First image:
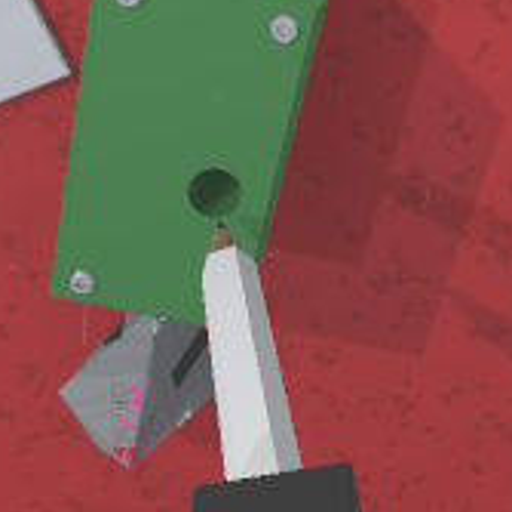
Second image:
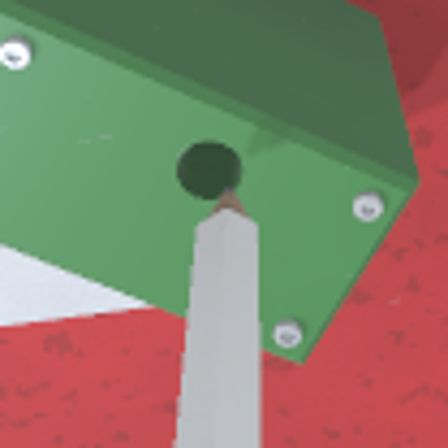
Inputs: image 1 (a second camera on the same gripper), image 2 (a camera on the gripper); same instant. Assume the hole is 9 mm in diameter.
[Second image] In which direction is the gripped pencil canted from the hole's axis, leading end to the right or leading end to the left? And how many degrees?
Right, 1°
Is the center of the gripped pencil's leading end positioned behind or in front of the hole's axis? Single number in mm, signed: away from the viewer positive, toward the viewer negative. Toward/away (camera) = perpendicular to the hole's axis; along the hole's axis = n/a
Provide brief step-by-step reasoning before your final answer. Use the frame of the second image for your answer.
The second image: leading end at (230, 189), hole at (209, 171)
The first image: leading end at (220, 223), hole at (215, 193)
Let g be the gap along the axis, d the offset away from the second image's camera, and s the offset to the right in the second image
s ≈ 2.7 mm
In the second image it looks 2.3 mm out along the axis: 0.5 g + 0.86 d - 0.01 s = 2.3
In the first image it looks 1.7 mm across the axis (right is positive): -0.92 d + 0.39 s = 1.7
Solving: g = 5.9 mm, d = -0.7 mm
Answer: -0.7
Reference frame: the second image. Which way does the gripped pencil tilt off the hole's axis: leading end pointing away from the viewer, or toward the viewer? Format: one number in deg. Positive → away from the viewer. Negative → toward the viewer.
9
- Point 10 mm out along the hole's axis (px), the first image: (210, 222)
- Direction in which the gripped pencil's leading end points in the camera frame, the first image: [-0.15, -0.41, 0.90]
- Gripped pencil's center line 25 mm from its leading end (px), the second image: (226, 274)
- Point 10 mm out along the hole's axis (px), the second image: (208, 210)
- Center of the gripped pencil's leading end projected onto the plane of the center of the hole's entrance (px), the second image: (229, 167)
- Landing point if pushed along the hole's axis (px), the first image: (223, 207)
